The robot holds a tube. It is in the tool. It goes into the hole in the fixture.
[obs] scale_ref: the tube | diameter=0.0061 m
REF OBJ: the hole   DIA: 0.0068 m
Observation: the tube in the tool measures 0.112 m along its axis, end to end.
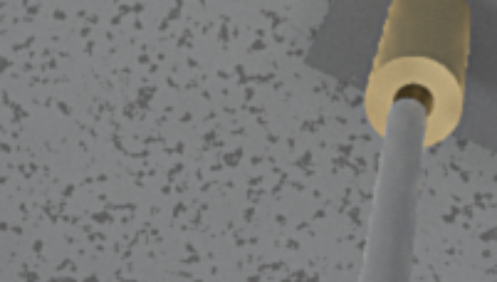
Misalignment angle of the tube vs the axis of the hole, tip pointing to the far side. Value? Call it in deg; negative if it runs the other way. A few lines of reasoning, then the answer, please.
If it were straight, the tube would be seen about 22° from end-on
It's seen about 23° from end-on
Its rear end leans 23 - 22 = 1° to the far side, so its tip points to the near side
Answer: -1
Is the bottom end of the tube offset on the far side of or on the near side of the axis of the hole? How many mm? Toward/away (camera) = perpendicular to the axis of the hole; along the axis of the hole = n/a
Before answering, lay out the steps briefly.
Tip at (407, 116), hole at (413, 102)
Gap along the axis ≈ 13.4 mm
Pushed straight in, it lands at (413, 86)
Its miss has a component of 15.5 px to the near side
Scale that way ≈ 5.74 px/mm
Offset = 15.5 / 5.74 = 2.7 mm
Answer: near side, 2.7 mm
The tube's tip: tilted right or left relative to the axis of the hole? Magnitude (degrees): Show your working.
Tip at (407, 116)
30 mm back along its center line: (395, 204)
If it were straight, that would be at (391, 197)
The difference has a component of 5.3 px right
At about 7.45 px/mm, that's 5.3 / 7.45 = 0.7 mm
Its rear end leans asin(0.7 / 30) = 1° that way, so its tip points left
Answer: left, 1 degree
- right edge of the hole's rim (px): (434, 106)
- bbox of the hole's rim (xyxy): [393, 83, 434, 121]
